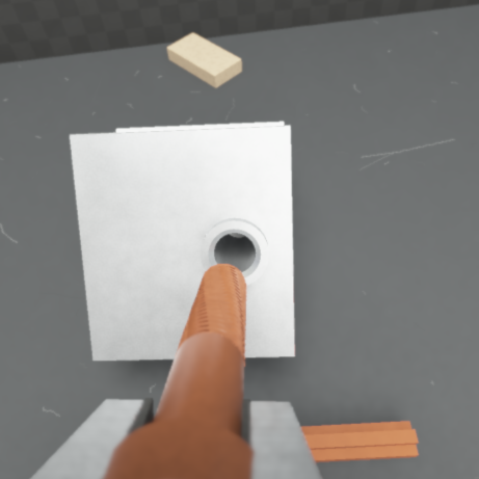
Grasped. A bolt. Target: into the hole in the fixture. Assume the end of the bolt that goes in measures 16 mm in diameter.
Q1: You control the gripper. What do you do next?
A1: Shift the bolt 2.3 mm to the right and 4.9 mm nearer to the camera. Then slide it straight in.
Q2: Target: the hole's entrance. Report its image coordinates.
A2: (234, 254)
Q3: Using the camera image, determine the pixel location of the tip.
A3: (223, 285)
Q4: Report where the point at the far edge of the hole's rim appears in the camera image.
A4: (231, 274)
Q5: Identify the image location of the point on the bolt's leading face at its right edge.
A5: (244, 288)
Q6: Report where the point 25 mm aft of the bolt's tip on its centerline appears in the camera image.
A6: (218, 314)
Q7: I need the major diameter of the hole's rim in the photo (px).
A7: 42
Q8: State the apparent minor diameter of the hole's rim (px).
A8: 41
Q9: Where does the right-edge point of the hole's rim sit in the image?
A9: (255, 257)
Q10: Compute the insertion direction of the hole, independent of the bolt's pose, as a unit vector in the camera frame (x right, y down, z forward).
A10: [0.03, -0.17, 0.98]
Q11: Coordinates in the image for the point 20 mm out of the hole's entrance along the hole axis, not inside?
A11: (232, 270)
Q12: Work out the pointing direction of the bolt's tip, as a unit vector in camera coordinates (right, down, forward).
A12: [0.03, -0.16, 0.99]
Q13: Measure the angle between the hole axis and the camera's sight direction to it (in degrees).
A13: 16
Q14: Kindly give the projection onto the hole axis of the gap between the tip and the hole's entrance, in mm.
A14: 21.9
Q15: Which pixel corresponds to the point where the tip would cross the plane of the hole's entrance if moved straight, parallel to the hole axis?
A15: (227, 265)
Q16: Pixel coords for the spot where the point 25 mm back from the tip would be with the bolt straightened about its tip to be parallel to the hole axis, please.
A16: (218, 315)
